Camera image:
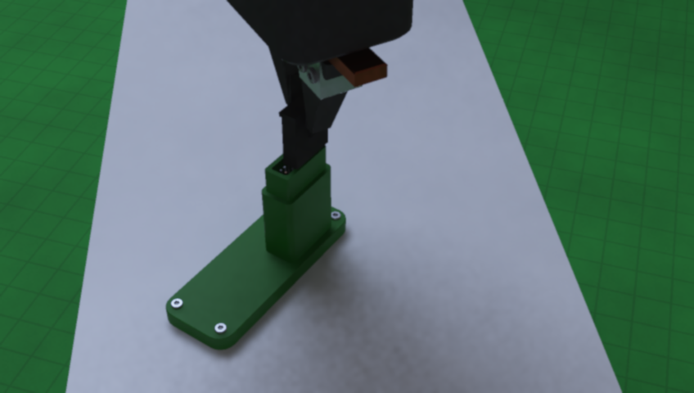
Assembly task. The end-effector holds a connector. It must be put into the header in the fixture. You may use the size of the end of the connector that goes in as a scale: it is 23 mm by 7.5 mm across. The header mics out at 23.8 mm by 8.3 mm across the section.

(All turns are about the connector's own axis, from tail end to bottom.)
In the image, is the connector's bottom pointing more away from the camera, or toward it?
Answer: Away

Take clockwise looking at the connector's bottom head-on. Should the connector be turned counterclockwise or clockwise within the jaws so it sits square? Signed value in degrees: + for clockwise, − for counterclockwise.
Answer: -27.4

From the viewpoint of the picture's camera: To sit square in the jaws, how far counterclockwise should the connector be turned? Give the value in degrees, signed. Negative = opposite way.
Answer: -27.4

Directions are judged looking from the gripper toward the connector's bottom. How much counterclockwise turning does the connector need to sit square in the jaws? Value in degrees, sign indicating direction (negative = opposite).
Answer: -27.4

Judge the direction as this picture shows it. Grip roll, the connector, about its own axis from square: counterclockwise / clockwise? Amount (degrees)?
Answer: 27.4 degrees counterclockwise
